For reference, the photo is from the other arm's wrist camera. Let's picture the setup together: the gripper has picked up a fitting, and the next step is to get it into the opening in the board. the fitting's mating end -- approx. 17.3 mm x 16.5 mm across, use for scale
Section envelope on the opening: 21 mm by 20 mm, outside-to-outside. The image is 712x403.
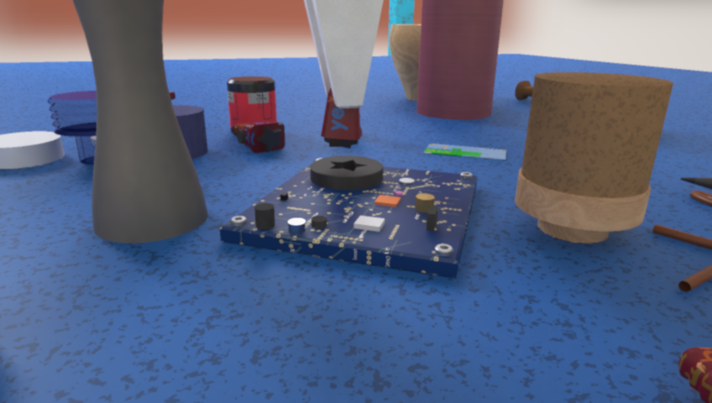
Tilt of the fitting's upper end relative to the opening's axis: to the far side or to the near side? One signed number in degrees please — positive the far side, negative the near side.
-1
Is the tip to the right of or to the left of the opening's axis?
Left
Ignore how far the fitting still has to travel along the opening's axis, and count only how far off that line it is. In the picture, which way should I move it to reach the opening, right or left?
right
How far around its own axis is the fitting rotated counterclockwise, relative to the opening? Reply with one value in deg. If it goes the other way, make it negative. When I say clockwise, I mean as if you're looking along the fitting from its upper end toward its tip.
16
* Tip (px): [340, 144]
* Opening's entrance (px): [346, 165]
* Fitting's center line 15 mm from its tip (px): [342, 114]
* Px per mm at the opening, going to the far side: 0.6
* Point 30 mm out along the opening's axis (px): [347, 106]
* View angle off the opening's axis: 74 degrees
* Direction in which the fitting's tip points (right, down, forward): [-0.07, 0.92, 0.38]
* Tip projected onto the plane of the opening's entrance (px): [340, 165]
